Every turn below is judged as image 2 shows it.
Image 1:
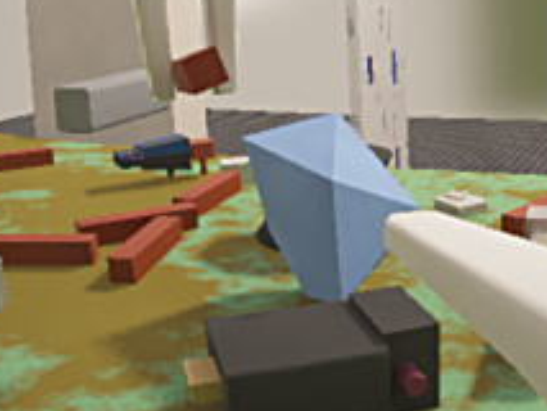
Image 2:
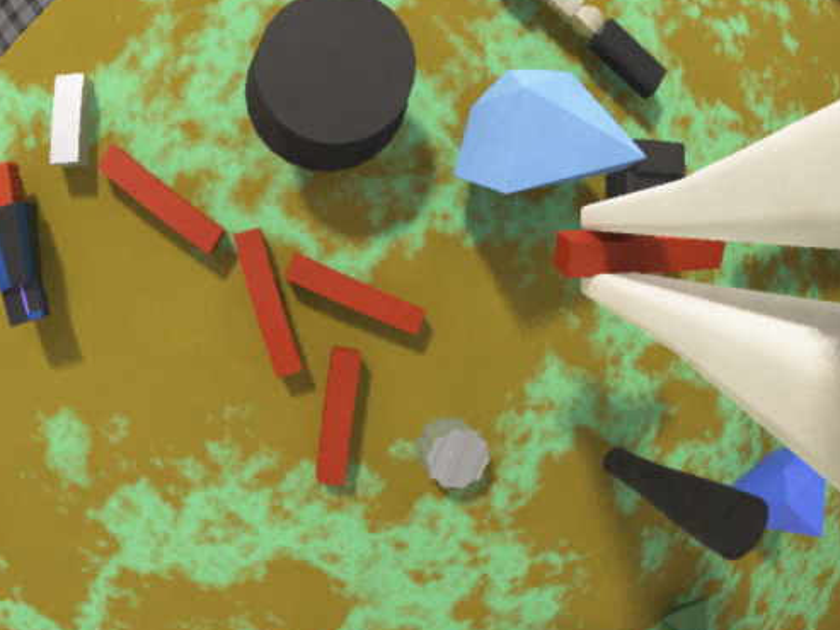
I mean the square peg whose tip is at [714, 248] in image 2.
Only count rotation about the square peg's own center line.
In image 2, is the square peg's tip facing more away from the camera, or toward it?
Away
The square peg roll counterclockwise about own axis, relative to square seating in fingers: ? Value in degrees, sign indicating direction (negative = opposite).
-16.7
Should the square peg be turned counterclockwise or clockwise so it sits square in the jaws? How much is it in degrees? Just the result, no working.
16.7 degrees counterclockwise
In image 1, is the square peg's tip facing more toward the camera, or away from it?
Toward
